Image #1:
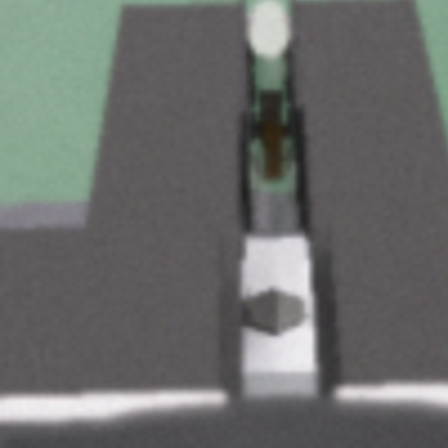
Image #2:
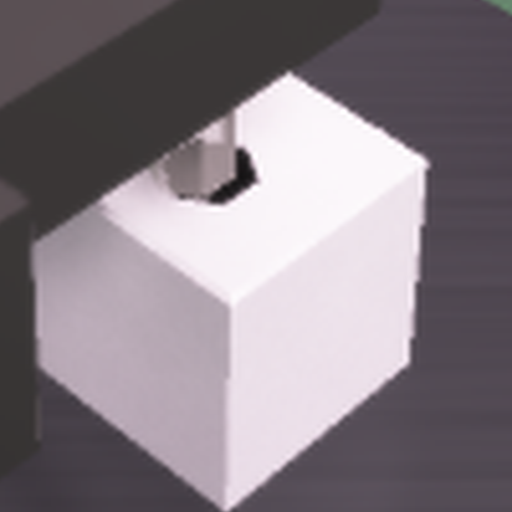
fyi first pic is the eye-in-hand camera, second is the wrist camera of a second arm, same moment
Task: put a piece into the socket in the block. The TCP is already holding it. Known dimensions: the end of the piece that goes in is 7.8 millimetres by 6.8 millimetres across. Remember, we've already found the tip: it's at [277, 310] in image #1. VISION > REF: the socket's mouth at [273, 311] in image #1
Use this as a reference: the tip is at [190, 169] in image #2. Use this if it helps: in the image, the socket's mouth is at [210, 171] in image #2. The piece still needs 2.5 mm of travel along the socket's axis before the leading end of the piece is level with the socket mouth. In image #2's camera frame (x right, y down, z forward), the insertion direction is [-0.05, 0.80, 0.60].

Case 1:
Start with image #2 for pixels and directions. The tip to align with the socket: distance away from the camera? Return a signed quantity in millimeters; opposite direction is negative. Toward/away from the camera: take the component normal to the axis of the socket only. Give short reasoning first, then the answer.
Image #2: tip at [190, 169], socket at [210, 171]
Image #1: tip at [277, 310], socket at [273, 311]
Let g be the gap along the axis, d the offset away from image #2's camera, and s the offset to the right in image #2
s ≈ -1.7 mm
In image #2 it looks 0.1 mm out along the axis: 0.73 g + 0.68 d = 0.1
In image #1 it looks 0.5 mm across the axis (right is positive): -0.69 d + 0.72 s = 0.5
Solving: g = 2.5 mm, d = -2.5 mm
Final answer: 2.5
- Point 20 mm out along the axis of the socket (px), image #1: [267, 168]
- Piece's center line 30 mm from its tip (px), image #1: [270, 82]
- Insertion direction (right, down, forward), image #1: [0.04, 0.86, 0.51]
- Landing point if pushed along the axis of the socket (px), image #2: [190, 191]
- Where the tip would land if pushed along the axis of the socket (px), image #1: [278, 327]
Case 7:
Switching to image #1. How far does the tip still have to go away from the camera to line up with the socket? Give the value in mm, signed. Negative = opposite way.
3.0
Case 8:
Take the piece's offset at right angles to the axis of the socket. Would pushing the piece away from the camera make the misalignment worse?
No
